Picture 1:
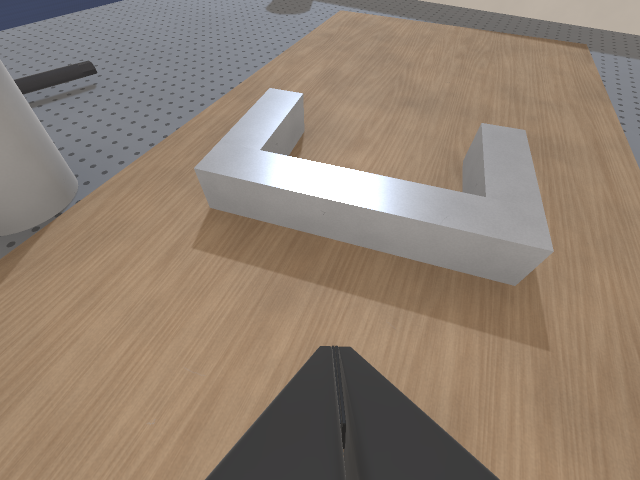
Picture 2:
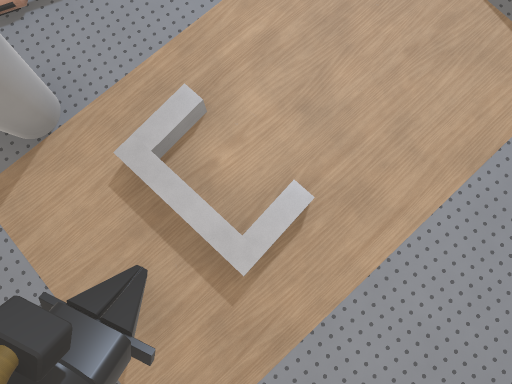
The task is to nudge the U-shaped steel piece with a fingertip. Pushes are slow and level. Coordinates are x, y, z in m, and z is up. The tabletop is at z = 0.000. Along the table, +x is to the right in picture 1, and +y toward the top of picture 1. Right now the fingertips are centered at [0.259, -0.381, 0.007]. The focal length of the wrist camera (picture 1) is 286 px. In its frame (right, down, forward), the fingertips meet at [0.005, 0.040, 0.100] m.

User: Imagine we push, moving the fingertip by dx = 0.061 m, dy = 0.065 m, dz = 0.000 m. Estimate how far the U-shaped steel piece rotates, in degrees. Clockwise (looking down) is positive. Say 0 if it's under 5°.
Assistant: -14

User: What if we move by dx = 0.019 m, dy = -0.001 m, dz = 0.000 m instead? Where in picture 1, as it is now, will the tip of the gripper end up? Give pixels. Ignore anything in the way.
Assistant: [389, 359]

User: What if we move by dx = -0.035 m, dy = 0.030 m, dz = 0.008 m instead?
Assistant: [242, 269]

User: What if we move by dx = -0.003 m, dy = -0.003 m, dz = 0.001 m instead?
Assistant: [325, 362]

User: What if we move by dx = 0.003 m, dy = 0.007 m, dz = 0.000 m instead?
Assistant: [341, 334]
